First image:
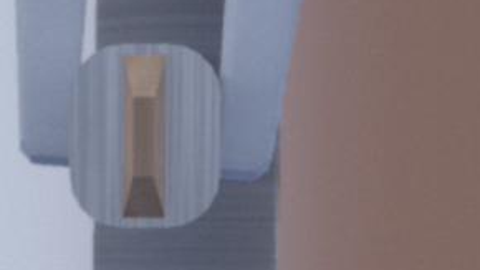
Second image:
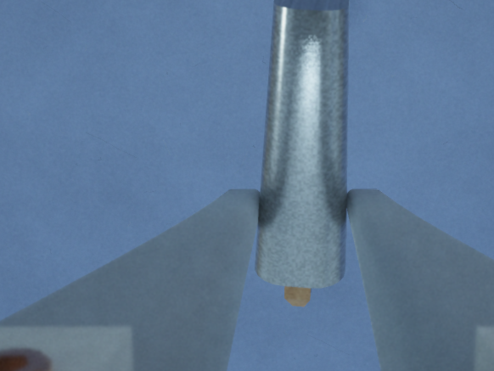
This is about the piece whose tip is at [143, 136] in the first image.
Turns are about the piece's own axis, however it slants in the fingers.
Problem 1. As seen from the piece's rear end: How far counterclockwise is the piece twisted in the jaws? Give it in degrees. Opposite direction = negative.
-4

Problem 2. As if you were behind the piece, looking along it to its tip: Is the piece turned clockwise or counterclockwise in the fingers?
clockwise

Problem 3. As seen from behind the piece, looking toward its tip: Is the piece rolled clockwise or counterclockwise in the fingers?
clockwise

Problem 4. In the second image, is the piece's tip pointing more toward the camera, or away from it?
away

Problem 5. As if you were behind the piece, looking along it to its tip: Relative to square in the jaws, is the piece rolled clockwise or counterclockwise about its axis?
clockwise
